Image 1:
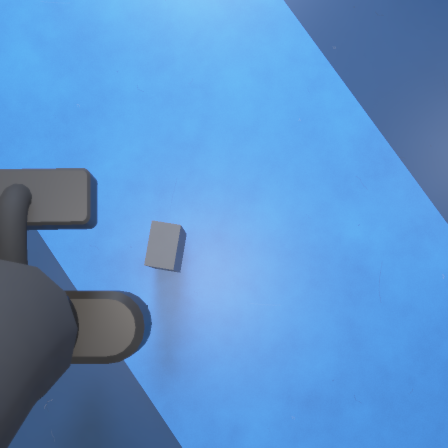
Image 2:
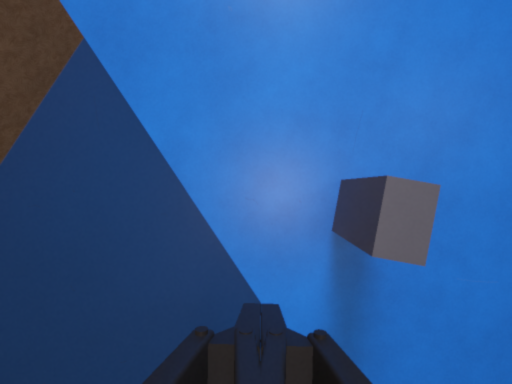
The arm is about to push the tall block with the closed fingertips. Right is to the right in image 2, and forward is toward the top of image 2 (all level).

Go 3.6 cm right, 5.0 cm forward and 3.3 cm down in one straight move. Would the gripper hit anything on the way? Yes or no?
Yes
